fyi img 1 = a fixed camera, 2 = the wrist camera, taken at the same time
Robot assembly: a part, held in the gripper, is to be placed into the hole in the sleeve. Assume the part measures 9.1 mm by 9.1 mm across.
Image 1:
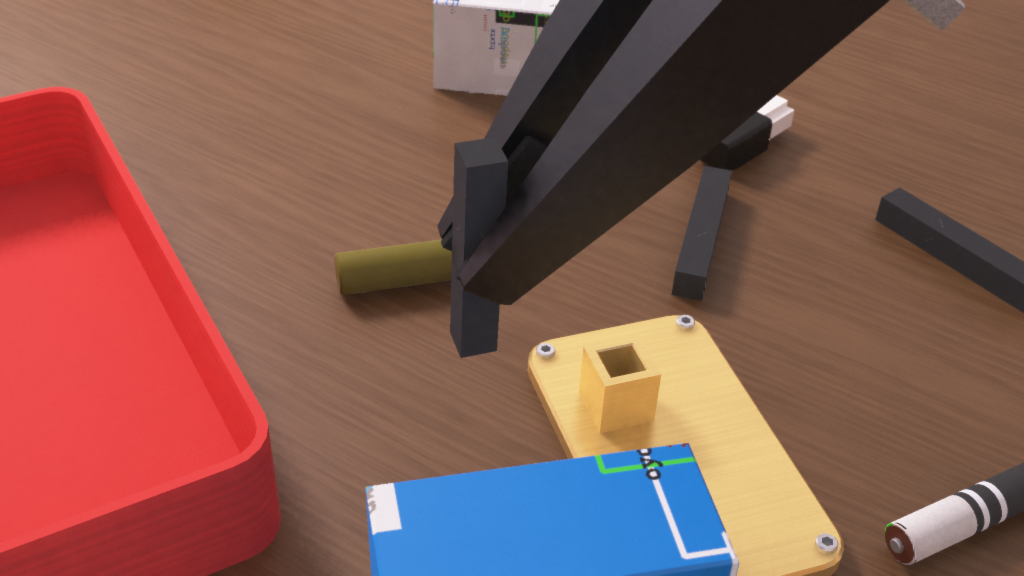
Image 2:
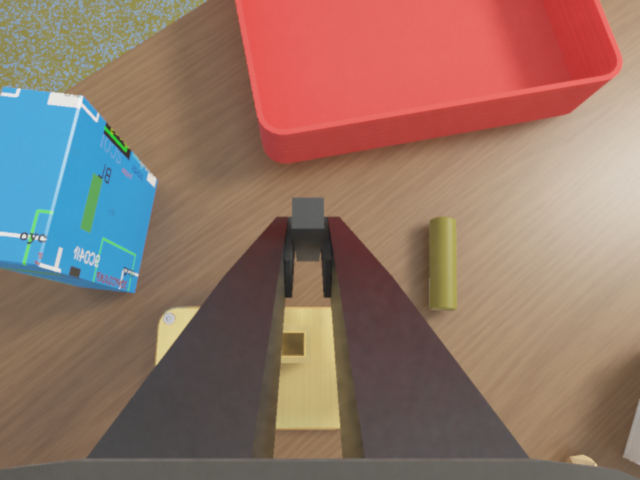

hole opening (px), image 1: [622, 360]
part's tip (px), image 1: [473, 341]
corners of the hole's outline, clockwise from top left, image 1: [597, 351], [632, 344], [646, 369], [611, 376]
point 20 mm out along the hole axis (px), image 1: [629, 300]
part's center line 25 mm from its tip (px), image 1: [476, 263]
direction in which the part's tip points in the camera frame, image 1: [-0.05, 0.75, 0.66]
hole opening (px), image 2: [292, 344]
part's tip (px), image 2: [307, 250]
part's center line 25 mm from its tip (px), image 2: [307, 236]
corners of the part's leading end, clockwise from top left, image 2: [296, 239], [319, 239], [319, 261], [296, 261]
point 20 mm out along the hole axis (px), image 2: [292, 344]
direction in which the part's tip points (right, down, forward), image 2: [0.00, 0.22, 0.98]
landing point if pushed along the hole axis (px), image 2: [307, 255]
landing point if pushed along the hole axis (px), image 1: [472, 373]

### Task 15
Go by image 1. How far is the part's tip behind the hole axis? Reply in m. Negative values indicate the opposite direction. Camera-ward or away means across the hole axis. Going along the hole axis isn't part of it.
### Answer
-0.0087

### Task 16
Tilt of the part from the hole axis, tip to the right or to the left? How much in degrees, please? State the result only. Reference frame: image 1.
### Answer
1° left

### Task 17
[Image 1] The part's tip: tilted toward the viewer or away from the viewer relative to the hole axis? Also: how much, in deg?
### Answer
1° away

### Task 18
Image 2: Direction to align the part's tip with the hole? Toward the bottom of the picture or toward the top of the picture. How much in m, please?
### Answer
0.0375 m down

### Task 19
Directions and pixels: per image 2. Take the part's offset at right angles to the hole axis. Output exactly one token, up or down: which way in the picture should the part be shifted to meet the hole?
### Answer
down
